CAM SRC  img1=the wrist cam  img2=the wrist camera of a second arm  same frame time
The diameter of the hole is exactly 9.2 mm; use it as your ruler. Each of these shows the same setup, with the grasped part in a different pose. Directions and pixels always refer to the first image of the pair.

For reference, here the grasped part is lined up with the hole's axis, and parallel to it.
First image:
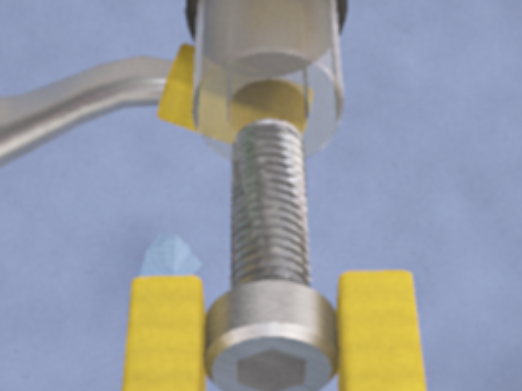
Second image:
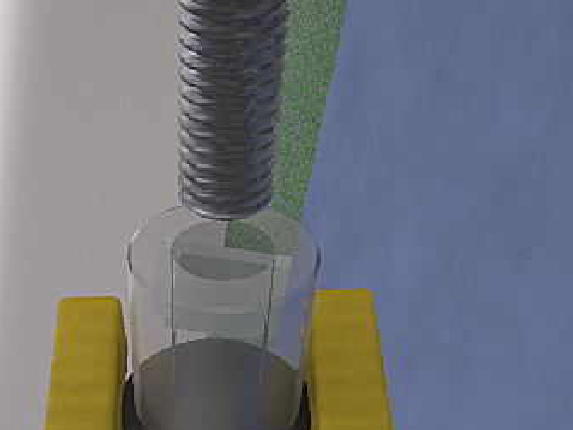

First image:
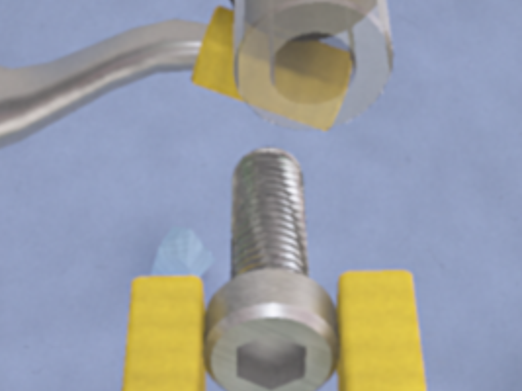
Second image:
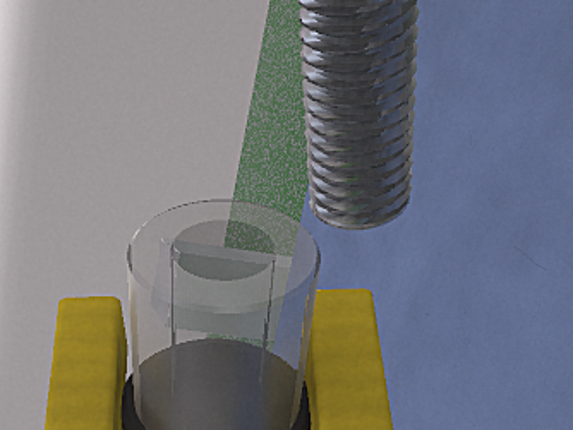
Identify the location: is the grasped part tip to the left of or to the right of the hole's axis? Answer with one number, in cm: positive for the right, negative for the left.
-0.53
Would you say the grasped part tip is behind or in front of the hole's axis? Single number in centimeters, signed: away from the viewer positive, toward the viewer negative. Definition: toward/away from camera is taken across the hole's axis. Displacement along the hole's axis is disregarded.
+0.94
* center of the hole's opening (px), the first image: (312, 70)
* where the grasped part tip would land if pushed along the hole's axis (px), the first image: (266, 142)
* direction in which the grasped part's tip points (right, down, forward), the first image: [0.05, -0.71, 0.70]

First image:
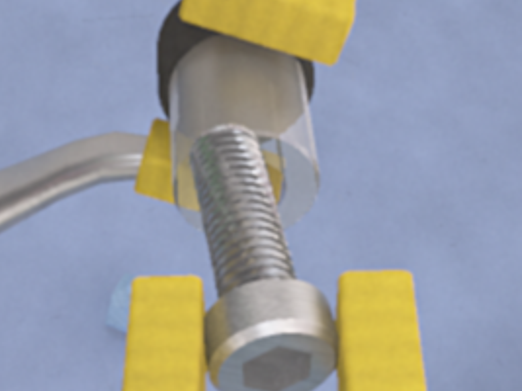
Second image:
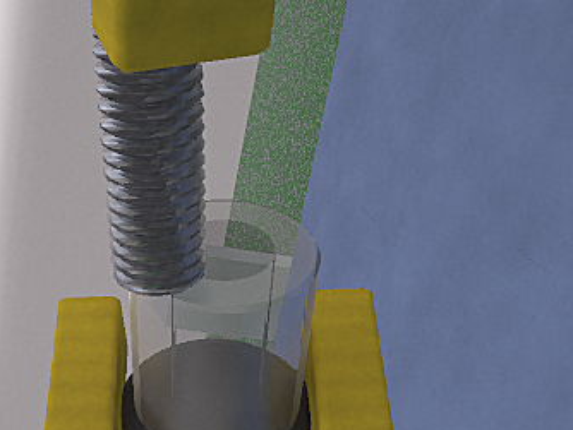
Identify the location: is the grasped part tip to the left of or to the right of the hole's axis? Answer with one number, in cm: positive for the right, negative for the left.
-0.20
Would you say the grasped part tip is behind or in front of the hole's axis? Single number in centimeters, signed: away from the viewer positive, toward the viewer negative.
-0.66
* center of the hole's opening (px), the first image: (246, 191)
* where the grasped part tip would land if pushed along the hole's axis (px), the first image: (224, 148)
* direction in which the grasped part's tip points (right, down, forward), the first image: [-0.13, -0.80, 0.58]
